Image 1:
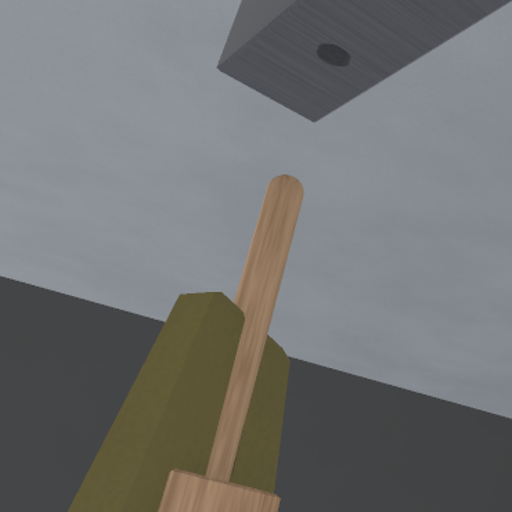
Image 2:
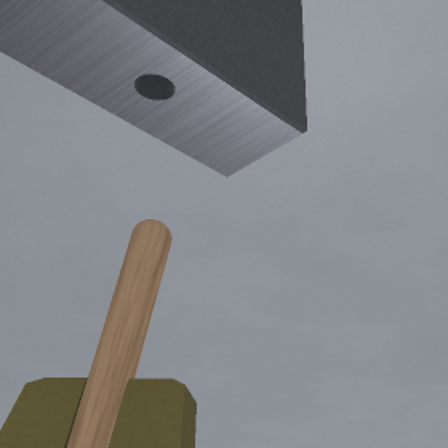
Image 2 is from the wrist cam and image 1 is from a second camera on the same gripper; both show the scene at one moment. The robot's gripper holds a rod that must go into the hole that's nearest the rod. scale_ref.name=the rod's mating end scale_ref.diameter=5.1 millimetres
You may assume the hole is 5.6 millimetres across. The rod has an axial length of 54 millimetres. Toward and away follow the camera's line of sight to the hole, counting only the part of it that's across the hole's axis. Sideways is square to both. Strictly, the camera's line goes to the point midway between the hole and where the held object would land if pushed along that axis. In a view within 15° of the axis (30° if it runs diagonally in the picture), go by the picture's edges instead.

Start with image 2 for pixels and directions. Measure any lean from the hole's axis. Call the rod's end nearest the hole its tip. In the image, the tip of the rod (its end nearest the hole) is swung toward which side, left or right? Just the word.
right
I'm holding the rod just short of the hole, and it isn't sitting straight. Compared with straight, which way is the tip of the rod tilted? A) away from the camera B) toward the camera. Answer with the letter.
A
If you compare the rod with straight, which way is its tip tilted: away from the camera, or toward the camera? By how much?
Away from the camera, 4 degrees
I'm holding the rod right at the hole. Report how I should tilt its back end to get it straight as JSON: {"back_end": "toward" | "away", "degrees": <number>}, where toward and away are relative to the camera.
{"back_end": "away", "degrees": 4}
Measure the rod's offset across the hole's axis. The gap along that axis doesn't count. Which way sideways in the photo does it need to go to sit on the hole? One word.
left
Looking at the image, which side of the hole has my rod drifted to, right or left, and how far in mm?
Right, 1 mm
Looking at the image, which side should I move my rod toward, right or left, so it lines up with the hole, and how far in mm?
Left, 1 mm
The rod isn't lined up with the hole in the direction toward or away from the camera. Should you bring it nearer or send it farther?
Nearer
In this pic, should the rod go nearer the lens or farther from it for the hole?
Nearer
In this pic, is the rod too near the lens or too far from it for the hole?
Too far
